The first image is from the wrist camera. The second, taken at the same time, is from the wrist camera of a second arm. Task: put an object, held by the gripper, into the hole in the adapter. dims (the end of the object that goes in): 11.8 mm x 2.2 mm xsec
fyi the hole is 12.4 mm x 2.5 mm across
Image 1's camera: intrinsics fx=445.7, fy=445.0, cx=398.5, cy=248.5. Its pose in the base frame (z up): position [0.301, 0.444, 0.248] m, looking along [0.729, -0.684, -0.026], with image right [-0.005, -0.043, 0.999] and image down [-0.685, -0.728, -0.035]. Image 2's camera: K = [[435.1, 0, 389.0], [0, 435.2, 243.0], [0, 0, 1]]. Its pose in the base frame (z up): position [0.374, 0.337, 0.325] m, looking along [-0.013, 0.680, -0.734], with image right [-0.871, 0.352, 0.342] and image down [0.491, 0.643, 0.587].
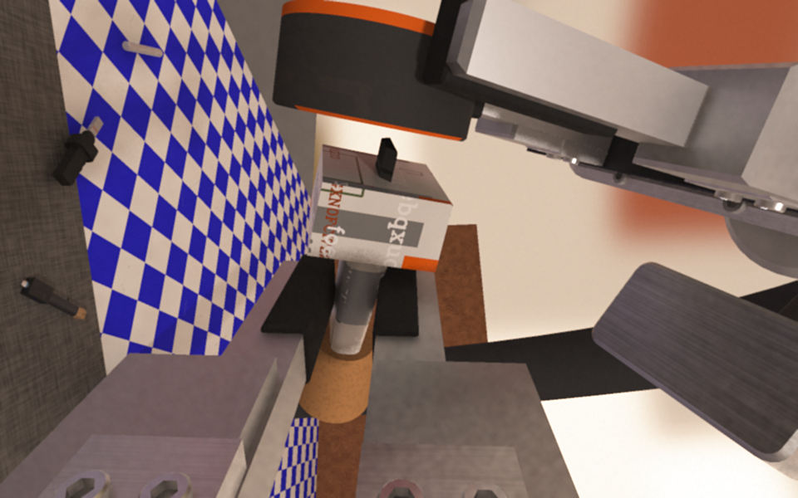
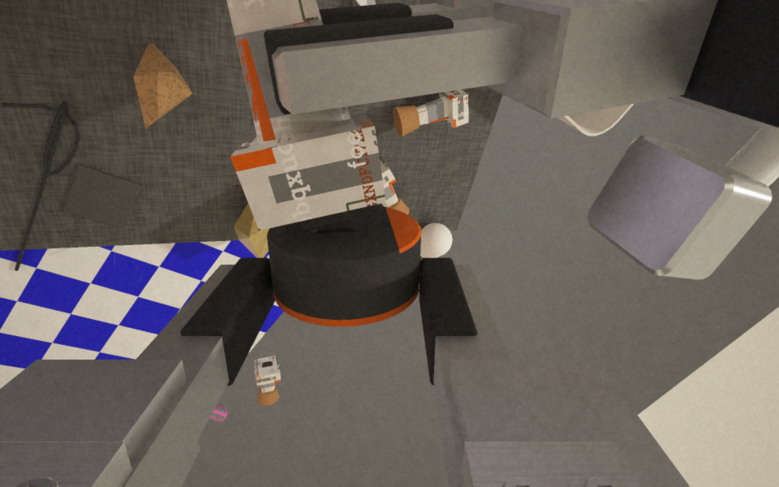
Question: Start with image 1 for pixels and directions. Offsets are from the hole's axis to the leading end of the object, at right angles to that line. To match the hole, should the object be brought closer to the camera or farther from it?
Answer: Closer
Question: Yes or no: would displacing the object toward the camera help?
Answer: Yes
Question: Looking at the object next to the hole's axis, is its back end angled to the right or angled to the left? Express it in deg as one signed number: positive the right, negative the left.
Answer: -2.6
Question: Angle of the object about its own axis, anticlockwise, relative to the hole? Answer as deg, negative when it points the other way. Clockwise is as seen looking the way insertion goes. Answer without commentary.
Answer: +2.0
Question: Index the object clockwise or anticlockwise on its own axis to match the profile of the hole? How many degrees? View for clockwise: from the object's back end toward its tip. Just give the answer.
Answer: 2.0 degrees clockwise
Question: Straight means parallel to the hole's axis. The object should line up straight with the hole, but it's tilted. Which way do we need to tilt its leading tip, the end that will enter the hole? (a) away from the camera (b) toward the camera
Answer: a
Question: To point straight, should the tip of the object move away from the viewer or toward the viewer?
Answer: away
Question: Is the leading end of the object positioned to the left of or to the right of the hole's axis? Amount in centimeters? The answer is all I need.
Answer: 0.30 cm right
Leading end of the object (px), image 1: (388, 143)
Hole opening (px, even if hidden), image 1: (377, 123)
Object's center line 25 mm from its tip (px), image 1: (364, 249)
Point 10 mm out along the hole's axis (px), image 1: (368, 173)
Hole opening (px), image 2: (333, 230)
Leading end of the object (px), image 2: (329, 222)
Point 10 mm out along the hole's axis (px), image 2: (331, 190)
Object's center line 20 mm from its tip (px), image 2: (306, 135)
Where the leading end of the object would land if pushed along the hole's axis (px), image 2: (329, 235)
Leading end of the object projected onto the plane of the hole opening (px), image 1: (391, 126)
